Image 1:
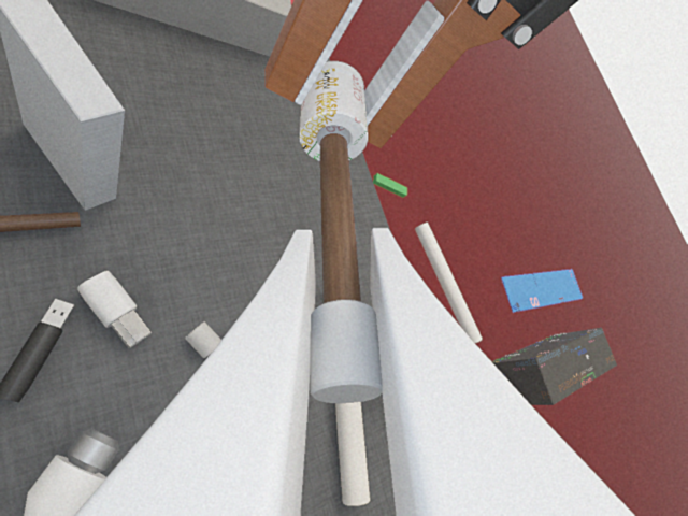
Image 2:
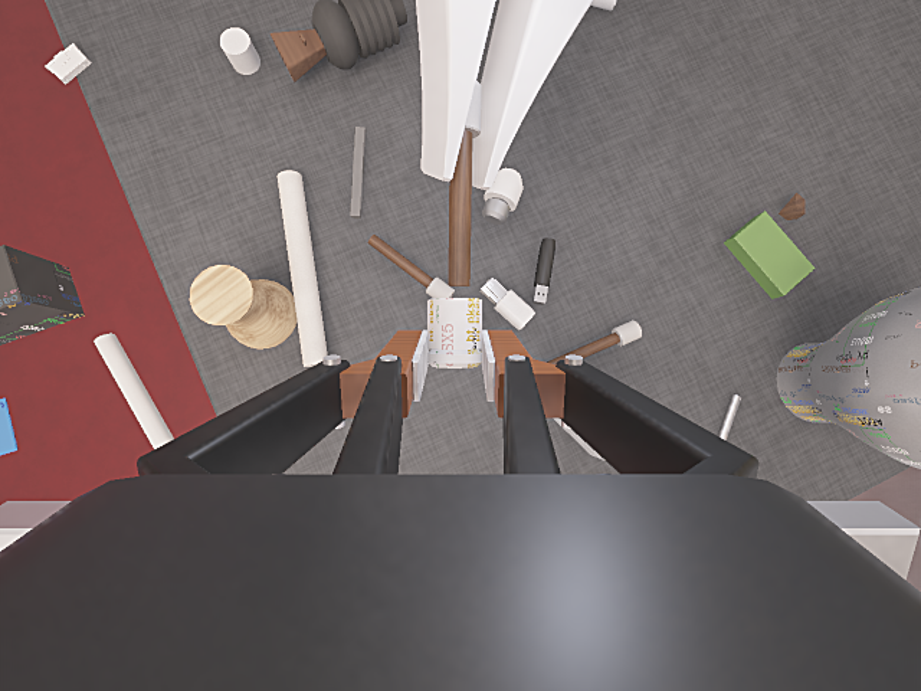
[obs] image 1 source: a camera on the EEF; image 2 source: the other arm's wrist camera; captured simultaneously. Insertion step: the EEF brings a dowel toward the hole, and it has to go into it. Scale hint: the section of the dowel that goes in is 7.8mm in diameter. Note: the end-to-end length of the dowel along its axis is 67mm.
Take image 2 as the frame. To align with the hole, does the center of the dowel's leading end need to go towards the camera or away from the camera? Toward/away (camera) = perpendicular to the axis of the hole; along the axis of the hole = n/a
away
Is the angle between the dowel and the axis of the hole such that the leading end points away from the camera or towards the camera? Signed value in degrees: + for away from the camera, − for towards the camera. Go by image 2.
4
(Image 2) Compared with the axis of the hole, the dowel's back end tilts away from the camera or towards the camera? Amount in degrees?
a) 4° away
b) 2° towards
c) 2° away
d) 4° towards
d
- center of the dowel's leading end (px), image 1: (333, 144)
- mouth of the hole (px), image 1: (333, 140)
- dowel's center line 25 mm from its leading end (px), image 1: (337, 213)
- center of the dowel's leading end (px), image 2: (459, 286)
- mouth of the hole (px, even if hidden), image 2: (454, 299)
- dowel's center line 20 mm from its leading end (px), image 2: (459, 228)
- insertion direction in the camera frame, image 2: [0.00, 1.00, 0.04]
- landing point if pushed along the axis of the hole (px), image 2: (459, 299)
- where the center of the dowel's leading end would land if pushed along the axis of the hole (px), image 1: (333, 132)
